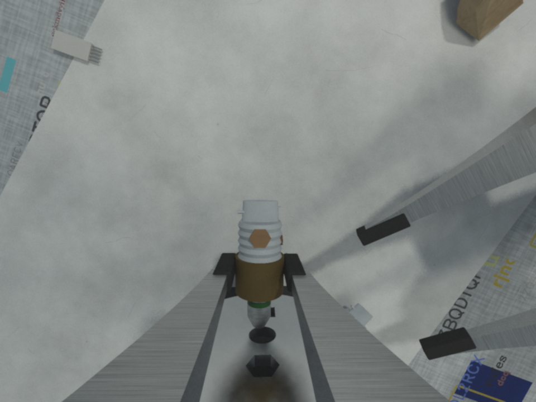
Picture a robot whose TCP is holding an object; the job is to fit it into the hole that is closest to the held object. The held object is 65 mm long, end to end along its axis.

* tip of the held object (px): (258, 324)
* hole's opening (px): (262, 334)
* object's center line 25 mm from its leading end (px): (259, 278)
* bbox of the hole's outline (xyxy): [248, 326, 276, 343]
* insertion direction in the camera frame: [0.01, 0.99, 0.12]
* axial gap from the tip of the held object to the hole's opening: 0.0023 m
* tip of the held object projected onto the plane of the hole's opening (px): (259, 328)
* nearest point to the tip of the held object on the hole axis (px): (262, 330)
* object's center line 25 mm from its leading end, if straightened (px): (258, 278)
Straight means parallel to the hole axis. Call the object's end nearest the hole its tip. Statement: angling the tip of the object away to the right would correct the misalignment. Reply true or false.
true
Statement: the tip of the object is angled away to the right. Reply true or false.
false
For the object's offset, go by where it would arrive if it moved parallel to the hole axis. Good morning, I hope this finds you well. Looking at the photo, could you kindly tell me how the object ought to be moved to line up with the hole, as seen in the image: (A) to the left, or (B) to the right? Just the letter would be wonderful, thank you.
B
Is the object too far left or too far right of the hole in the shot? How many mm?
Left, 1.7 mm
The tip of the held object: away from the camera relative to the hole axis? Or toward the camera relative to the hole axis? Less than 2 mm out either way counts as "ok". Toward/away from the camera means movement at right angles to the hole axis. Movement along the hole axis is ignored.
away
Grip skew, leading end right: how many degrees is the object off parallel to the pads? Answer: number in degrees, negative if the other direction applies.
0
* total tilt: 2°
